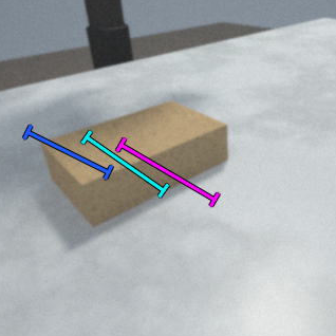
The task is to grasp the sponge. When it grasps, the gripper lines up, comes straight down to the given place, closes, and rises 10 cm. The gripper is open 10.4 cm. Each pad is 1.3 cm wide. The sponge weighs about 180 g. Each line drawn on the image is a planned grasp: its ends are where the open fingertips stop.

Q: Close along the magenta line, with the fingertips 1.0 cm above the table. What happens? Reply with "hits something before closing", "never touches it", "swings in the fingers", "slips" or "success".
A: hits something before closing
